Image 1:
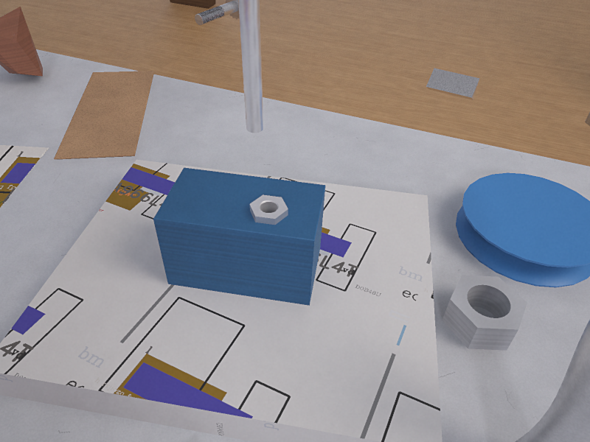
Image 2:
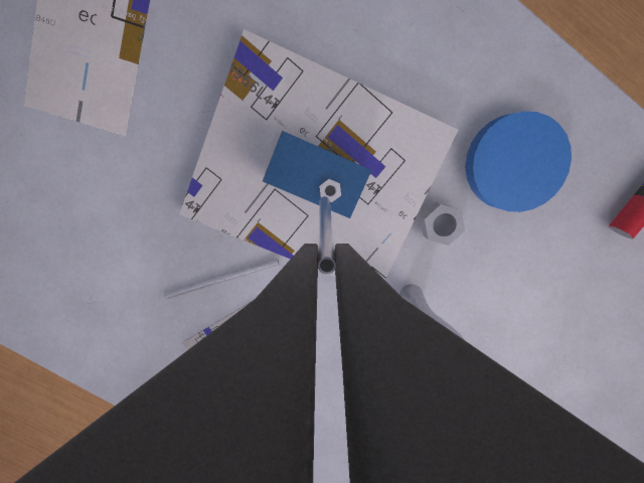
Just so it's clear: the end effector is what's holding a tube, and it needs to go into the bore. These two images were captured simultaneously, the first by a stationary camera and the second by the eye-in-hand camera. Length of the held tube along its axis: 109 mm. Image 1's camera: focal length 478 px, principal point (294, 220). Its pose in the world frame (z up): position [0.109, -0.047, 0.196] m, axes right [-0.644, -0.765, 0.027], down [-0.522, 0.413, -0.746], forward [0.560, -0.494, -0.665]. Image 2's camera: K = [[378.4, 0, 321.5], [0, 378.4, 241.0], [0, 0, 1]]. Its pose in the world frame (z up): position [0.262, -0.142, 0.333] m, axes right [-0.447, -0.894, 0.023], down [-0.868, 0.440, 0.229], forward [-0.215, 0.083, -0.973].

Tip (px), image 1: (254, 127)
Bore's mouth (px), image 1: (268, 206)
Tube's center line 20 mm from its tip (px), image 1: (252, 77)
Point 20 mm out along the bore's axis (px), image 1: (268, 167)
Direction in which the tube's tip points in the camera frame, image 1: [-0.02, 0.70, 0.72]
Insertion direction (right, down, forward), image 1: [-0.03, 0.75, 0.67]
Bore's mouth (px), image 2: (330, 190)
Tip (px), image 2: (324, 201)
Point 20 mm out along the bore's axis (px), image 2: (331, 193)
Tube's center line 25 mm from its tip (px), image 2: (324, 210)
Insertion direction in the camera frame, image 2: [-0.02, -0.23, 0.97]
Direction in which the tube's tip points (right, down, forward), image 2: [0.00, -0.29, 0.96]
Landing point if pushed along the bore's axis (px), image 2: (322, 194)
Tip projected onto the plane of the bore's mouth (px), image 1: (257, 211)

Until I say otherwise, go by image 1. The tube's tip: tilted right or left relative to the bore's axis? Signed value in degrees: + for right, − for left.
0.6

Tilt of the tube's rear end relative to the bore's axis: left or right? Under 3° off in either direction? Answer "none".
none

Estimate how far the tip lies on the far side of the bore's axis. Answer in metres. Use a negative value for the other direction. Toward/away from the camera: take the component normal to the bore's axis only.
-0.003

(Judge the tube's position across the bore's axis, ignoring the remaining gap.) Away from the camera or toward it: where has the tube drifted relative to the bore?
Toward it

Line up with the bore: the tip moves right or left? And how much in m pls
0.005 m right

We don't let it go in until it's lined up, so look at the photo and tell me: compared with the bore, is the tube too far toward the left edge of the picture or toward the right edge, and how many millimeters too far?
Toward the left edge, 5 mm

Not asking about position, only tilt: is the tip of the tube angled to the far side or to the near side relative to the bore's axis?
Far side

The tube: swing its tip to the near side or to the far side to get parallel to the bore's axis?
Near side

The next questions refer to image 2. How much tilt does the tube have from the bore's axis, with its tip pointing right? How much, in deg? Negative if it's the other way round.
1.3
